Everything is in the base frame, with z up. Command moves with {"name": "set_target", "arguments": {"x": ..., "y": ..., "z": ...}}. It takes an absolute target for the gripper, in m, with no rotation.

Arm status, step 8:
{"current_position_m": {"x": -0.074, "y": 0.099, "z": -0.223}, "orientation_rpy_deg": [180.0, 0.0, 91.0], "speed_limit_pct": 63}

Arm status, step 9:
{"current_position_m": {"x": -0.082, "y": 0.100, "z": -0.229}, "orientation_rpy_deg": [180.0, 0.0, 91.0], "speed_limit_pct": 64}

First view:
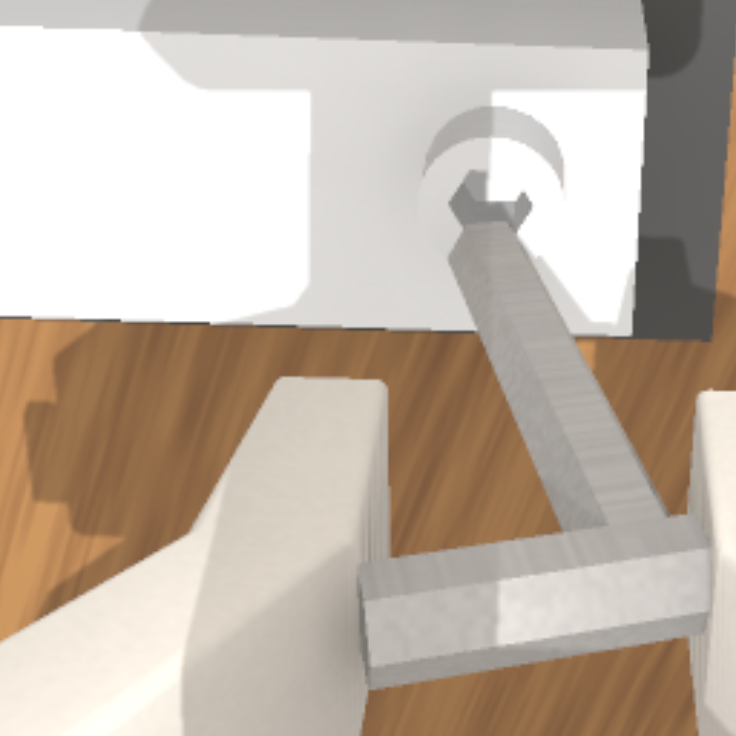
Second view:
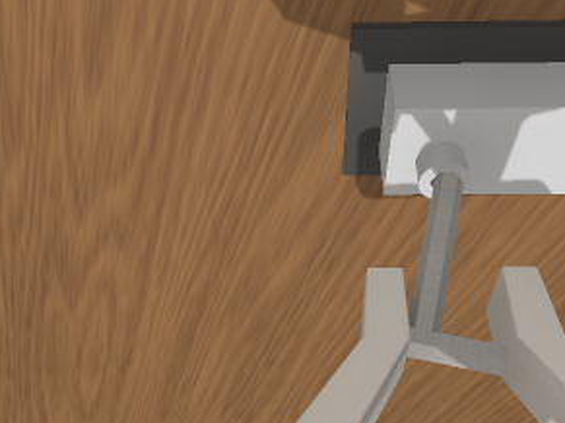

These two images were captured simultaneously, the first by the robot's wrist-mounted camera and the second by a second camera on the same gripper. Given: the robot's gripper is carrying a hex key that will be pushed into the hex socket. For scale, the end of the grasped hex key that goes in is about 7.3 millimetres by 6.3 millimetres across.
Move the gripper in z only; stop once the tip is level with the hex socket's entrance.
{"name": "set_target", "arguments": {"x": -0.082, "y": 0.100, "z": -0.232}}
